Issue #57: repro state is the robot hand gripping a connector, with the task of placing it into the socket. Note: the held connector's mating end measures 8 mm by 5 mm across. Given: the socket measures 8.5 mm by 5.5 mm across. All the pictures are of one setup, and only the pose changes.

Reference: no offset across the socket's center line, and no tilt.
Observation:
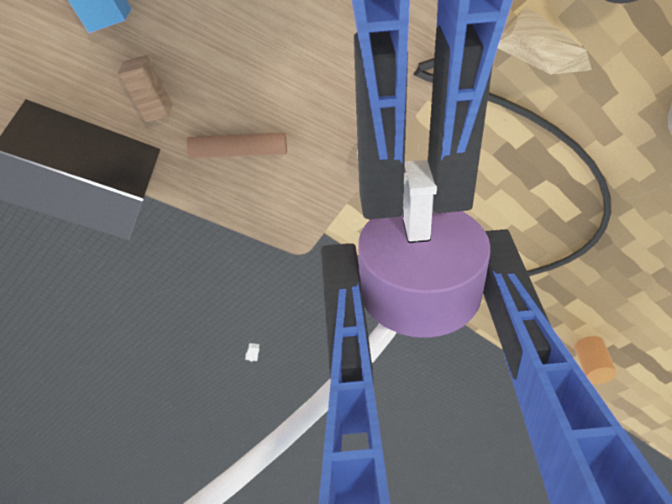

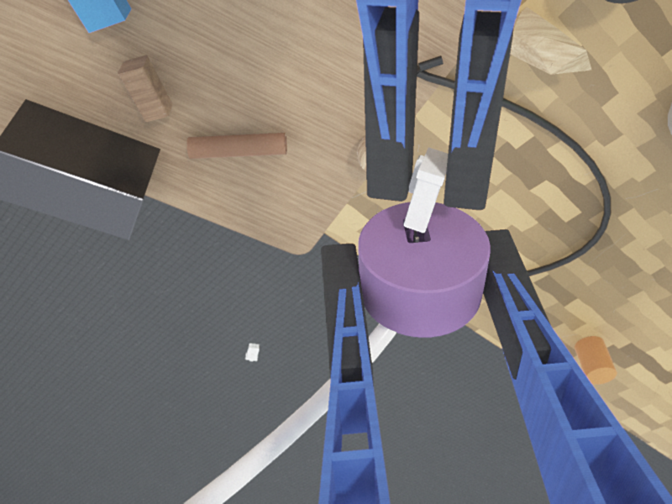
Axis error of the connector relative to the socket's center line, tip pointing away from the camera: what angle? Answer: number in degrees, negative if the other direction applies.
-3
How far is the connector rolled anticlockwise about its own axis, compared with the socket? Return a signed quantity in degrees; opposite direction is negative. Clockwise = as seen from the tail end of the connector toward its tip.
-23
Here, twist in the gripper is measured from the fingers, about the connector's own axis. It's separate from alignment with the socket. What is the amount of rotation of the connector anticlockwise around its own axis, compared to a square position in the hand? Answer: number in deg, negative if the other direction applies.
-5
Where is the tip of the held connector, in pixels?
(417, 220)
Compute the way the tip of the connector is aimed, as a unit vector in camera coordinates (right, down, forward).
[-0.15, 0.71, 0.69]
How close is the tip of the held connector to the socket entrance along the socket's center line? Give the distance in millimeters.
3.3 mm

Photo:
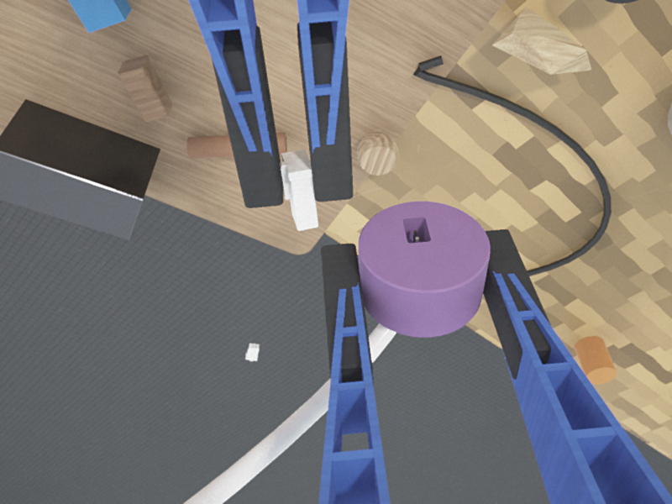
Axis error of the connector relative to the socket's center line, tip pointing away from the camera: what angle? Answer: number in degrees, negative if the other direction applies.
-7
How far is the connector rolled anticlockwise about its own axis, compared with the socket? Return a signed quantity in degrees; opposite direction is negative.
10
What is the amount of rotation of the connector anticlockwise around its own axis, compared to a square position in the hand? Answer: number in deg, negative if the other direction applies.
10
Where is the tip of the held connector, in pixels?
(305, 220)
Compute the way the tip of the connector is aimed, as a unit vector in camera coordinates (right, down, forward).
[0.08, 0.78, 0.62]
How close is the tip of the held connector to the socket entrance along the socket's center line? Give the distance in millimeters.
0.6 mm

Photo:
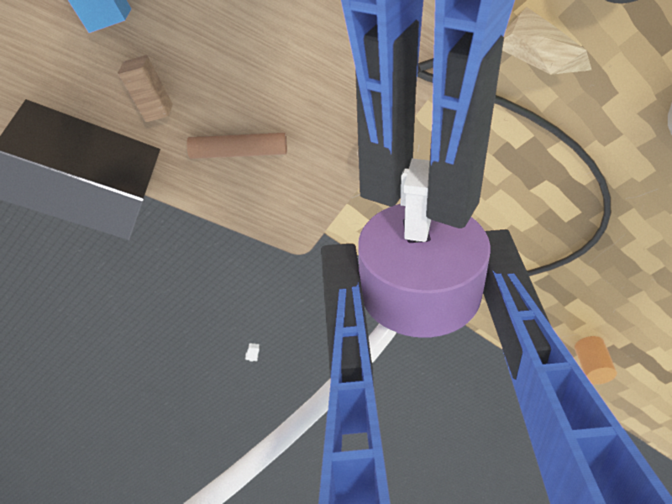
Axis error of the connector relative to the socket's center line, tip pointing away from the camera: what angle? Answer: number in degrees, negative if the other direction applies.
0
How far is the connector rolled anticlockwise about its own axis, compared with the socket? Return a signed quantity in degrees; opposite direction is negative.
-19
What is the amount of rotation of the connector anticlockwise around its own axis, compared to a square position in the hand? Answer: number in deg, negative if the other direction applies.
15
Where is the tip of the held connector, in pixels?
(417, 229)
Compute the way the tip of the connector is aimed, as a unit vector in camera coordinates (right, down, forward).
[0.06, 0.70, 0.71]
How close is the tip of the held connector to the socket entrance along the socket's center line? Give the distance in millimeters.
1.5 mm

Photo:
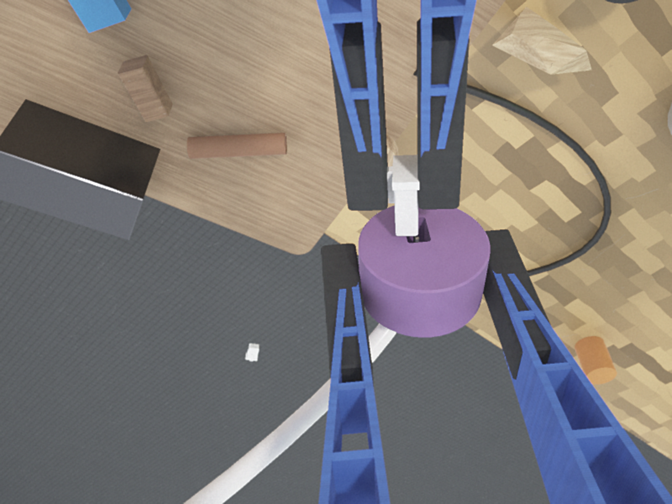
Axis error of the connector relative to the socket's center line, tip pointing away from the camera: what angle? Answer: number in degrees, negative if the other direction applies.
0
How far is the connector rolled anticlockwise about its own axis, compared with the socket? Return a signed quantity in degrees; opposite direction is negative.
-9
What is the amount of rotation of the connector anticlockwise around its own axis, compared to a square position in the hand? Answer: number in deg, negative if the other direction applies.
0
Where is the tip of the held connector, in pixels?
(406, 224)
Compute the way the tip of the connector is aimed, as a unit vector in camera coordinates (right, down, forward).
[0.10, 0.70, 0.71]
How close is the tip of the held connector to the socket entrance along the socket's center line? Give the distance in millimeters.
1.8 mm

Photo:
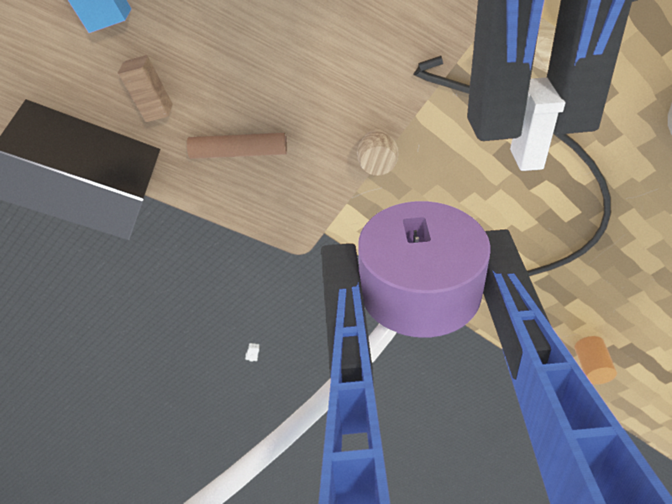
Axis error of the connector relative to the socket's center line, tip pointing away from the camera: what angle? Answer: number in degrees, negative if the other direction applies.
0
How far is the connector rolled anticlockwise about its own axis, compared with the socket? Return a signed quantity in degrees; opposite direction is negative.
0
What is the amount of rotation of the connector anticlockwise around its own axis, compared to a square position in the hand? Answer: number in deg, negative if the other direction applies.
0
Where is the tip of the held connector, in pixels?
(526, 159)
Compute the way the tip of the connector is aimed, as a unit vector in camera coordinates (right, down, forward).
[0.04, 0.71, 0.71]
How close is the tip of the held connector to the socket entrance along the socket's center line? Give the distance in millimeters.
18.1 mm

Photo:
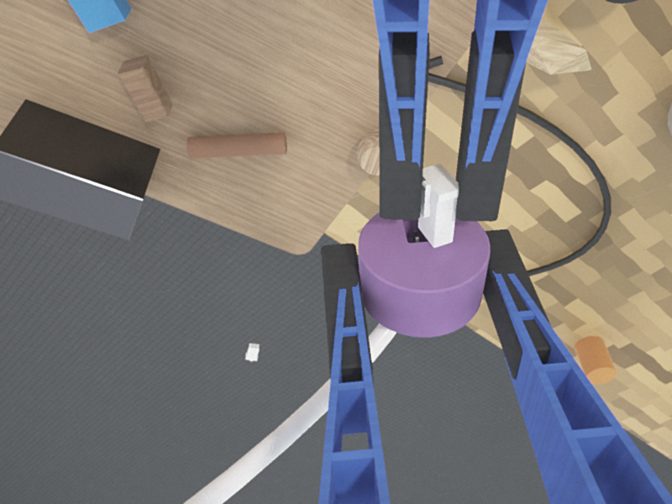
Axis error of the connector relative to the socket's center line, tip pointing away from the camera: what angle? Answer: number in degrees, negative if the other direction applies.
0
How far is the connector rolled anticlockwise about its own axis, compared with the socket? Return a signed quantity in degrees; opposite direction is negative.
18
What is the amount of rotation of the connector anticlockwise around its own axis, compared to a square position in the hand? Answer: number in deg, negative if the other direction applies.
27
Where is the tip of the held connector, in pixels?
(435, 234)
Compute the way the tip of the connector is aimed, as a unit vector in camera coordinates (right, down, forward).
[0.06, 0.70, 0.71]
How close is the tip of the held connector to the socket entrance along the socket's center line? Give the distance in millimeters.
0.2 mm

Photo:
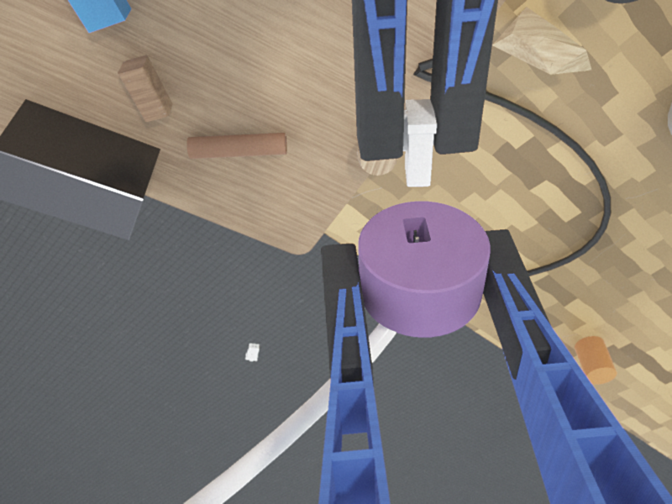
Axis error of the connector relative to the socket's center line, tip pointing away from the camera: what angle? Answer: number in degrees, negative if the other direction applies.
0
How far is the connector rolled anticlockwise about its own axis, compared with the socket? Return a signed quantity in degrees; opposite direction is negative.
-5
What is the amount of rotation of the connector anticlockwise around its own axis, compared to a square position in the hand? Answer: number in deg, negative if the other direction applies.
-5
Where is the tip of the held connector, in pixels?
(417, 175)
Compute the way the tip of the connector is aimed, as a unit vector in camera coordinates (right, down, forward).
[0.06, 0.70, 0.71]
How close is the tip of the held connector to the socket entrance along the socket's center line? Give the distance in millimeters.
13.6 mm
